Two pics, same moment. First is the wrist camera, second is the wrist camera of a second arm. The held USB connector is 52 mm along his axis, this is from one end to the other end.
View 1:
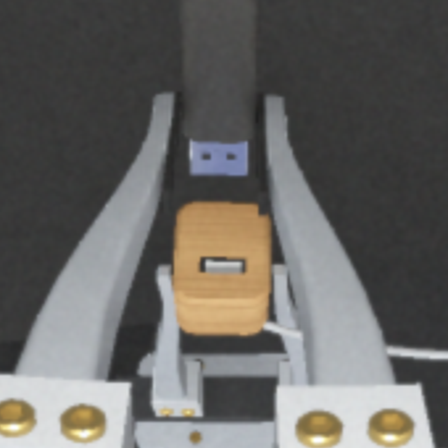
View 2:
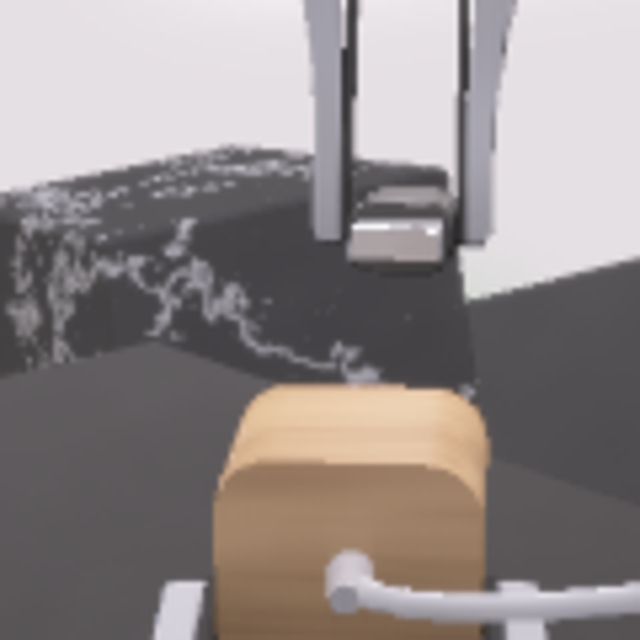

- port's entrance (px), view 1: [222, 265]
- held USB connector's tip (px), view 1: [219, 168]
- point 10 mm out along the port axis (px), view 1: [222, 248]
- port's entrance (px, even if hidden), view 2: [367, 483]
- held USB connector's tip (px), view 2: [395, 245]
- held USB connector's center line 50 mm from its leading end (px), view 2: [412, 218]
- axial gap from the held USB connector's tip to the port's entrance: 61.6 mm
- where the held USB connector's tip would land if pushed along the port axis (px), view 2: [360, 414]
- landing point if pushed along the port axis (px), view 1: [219, 291]
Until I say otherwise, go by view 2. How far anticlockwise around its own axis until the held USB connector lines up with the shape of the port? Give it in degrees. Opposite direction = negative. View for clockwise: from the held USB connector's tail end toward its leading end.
0
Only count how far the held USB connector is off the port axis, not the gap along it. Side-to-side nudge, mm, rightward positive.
2.1 mm
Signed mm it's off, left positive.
2.1 mm
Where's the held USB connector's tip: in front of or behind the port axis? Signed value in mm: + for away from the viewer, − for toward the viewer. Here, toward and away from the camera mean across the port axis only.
-7.6
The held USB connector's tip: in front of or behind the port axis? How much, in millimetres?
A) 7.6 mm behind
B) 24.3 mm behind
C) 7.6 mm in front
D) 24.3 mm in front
C
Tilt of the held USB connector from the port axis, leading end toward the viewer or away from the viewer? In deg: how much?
toward, 12 degrees
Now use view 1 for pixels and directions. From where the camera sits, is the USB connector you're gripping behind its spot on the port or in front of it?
In front
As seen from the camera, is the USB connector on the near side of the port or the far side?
near
